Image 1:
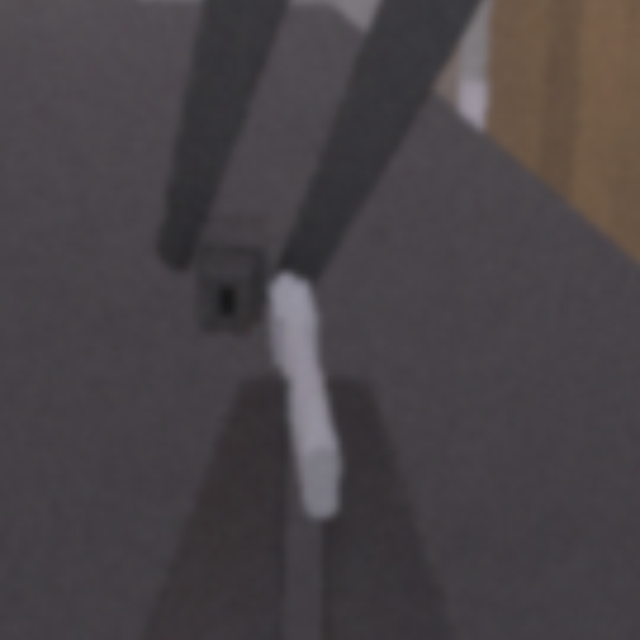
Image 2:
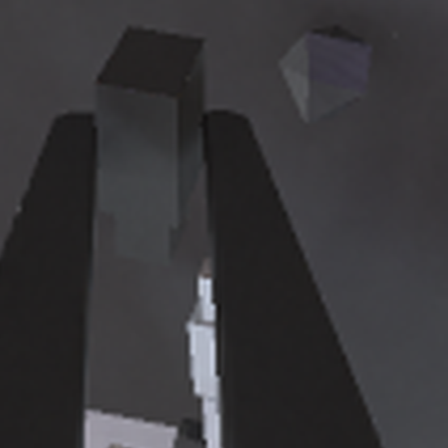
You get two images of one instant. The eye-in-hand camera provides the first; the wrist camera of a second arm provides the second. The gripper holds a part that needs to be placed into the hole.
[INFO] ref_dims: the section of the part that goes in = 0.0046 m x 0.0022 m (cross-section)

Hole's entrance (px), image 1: [225, 302]
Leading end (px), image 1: [285, 288]
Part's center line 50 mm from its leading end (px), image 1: [307, 405]
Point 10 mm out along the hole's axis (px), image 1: [221, 321]
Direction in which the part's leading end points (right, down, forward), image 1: [-0.06, -0.09, 0.99]
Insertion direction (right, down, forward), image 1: [0.01, -0.09, 1.00]
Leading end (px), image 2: [209, 267]
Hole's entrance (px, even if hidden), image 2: [153, 238]
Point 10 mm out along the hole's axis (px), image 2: [154, 284]
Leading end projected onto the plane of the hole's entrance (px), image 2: [209, 265]
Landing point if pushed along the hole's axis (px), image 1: [285, 287]
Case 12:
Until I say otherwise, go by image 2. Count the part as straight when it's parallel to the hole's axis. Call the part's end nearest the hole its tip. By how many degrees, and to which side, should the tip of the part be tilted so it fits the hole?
4° to the right
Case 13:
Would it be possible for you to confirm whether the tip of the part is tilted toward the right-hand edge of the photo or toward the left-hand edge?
It is tilted toward the left-hand edge.
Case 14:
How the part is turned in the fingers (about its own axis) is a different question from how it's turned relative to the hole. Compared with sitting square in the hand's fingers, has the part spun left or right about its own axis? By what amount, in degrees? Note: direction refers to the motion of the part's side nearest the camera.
Unclear from this view: somewhere between 28 deg left and 11 deg right. A closer look or another angle would help.
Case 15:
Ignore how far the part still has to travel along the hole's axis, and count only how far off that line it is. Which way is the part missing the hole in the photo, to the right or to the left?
It's missing it to the right.
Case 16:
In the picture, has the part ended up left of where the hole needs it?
No
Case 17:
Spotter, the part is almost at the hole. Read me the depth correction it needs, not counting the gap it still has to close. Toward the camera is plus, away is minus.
-5 mm
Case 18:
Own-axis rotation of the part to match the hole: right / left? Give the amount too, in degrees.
Can't tell exactly from this view: probably between 28 deg left and 11 deg right. A closer look or another angle would help.
